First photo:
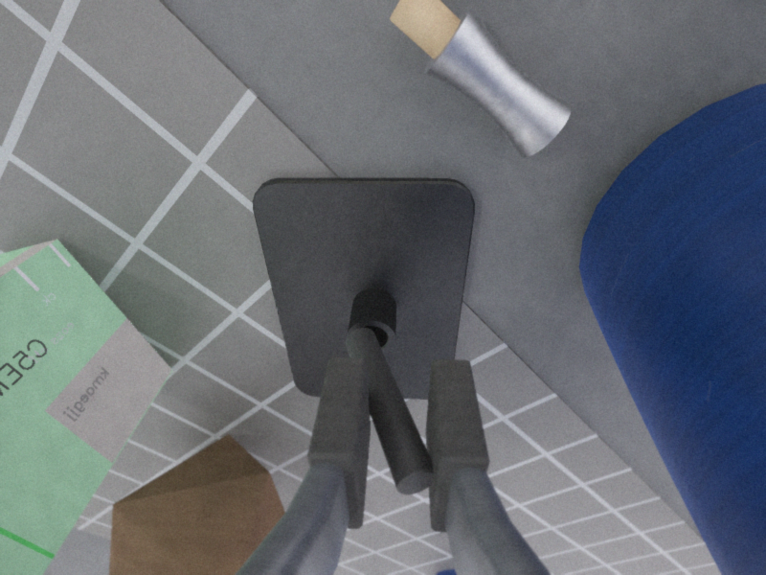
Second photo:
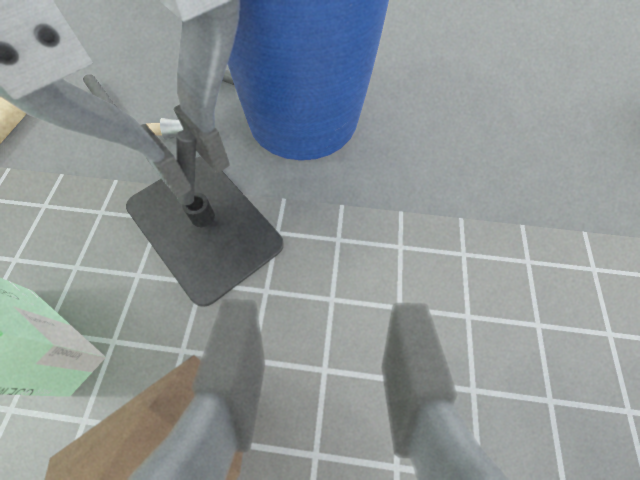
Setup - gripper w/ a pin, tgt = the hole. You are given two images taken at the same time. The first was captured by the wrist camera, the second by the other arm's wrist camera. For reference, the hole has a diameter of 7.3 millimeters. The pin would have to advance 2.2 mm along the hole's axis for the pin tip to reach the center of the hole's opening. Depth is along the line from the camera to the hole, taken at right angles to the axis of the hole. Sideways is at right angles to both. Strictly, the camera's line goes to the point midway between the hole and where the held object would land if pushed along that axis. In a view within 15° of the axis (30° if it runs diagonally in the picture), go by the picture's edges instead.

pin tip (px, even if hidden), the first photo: x=359, y=338
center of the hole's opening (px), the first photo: x=371, y=339
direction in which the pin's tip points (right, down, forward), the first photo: [-0.32, -0.58, 0.75]
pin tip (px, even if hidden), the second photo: x=185, y=199
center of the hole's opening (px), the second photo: x=194, y=203
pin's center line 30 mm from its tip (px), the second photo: x=186, y=141
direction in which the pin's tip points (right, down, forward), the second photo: [-0.29, 0.60, 0.75]
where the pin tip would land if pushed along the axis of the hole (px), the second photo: x=187, y=202
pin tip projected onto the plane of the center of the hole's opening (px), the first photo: x=360, y=331

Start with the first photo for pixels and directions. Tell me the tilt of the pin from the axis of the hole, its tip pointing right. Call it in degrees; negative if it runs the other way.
-20.9

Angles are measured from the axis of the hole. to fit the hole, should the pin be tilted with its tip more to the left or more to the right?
right

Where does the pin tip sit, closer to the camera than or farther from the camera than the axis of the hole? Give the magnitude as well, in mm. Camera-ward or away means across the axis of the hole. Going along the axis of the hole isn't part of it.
closer, 2 mm

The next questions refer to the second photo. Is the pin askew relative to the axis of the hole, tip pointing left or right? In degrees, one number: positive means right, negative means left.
-20.9

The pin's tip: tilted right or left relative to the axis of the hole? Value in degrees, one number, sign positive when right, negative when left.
-20.9
